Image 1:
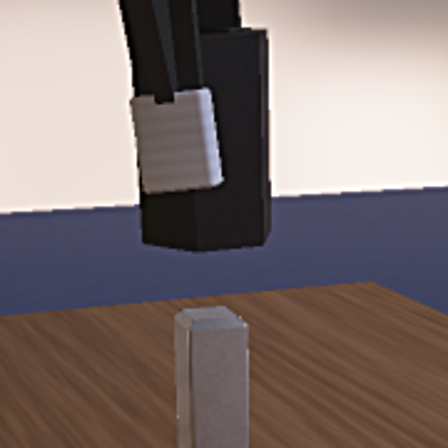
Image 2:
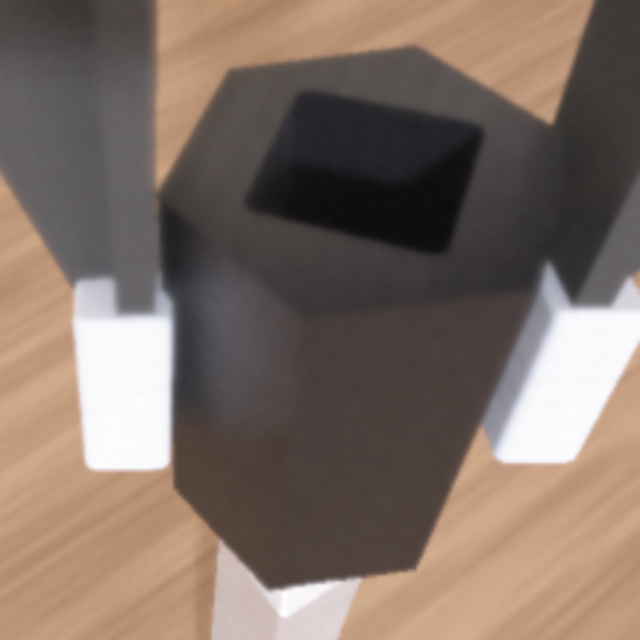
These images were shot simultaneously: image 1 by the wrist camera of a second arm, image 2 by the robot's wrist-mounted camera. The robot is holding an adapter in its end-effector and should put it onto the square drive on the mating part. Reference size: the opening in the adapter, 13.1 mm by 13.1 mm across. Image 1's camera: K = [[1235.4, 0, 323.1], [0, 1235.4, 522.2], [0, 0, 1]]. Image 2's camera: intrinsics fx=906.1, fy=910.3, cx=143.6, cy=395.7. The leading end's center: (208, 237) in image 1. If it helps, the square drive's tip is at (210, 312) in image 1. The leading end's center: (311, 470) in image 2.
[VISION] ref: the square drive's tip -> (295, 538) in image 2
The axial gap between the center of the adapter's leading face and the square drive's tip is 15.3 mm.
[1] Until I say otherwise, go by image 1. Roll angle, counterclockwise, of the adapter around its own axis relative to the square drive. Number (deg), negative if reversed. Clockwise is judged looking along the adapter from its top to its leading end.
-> 35.1
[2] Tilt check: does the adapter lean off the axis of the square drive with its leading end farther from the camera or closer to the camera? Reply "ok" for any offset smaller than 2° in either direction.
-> ok
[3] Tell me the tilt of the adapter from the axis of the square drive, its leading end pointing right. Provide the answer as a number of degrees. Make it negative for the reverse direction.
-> 0.8
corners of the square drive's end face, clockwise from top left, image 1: (178, 308), (227, 305), (242, 316), (192, 320)
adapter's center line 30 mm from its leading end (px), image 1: (202, 80)
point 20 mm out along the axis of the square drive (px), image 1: (207, 214)
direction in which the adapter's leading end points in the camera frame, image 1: [0.00, 0.91, 0.42]
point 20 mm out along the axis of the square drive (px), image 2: (317, 445)
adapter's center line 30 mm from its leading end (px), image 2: (349, 260)
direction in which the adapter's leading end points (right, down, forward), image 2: [0.06, 0.58, 0.81]
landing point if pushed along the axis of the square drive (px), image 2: (294, 538)
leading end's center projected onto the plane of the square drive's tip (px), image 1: (210, 312)
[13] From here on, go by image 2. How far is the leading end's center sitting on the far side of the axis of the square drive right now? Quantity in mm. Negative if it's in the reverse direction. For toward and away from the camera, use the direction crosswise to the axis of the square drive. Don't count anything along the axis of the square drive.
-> 0.0
